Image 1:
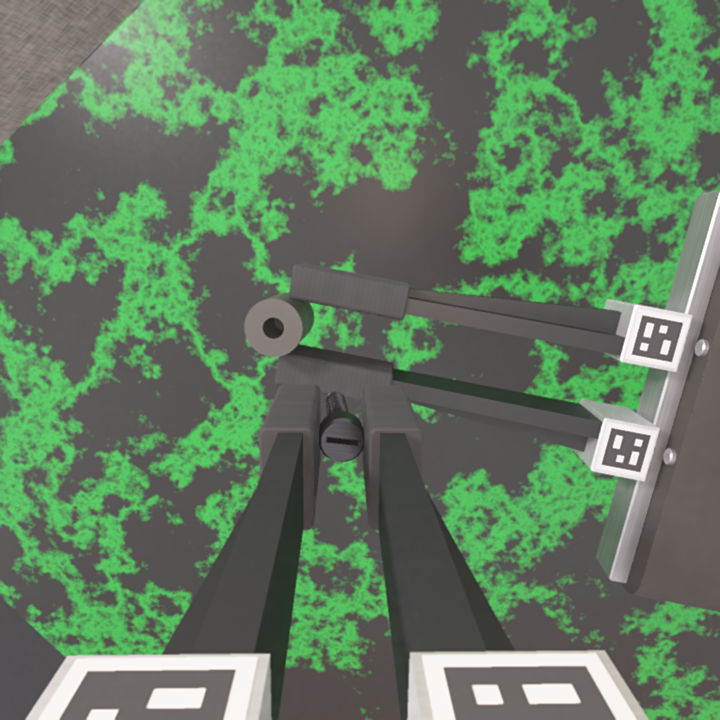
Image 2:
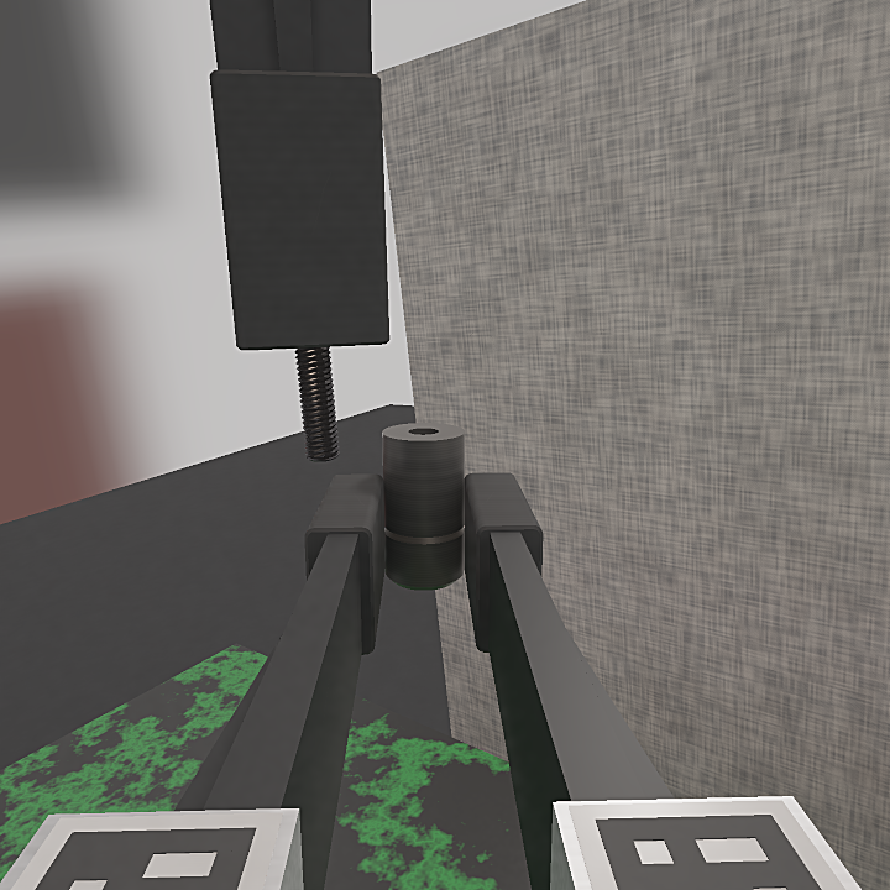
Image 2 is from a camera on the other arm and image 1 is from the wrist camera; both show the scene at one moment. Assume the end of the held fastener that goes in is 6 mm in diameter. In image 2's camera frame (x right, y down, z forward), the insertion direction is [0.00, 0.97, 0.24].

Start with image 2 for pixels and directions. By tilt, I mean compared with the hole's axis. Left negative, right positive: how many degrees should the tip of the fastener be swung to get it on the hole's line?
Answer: -2°
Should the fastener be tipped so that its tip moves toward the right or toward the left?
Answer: Its tip should move toward the left.
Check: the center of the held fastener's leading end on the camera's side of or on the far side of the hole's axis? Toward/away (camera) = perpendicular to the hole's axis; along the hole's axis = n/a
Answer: Camera's side
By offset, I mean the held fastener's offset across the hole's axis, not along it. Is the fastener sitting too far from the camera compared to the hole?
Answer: No
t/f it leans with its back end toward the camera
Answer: true
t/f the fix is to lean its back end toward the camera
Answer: false
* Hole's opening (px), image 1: [273, 328]
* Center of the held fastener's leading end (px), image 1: [335, 400]
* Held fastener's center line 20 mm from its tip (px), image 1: [339, 423]
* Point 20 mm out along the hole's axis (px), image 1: [259, 337]
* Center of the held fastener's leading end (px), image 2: [322, 455]
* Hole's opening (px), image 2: [423, 431]
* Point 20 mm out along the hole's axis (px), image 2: [422, 333]
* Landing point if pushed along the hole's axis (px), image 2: [323, 458]
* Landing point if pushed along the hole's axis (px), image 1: [335, 399]
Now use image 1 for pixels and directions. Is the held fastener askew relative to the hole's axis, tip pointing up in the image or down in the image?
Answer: Up
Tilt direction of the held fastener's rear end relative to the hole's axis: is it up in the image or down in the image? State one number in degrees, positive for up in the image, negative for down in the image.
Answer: -3
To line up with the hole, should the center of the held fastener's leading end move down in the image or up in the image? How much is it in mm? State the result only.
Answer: 21.4 mm up
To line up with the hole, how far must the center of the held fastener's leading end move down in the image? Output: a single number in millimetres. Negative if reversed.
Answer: -21.4
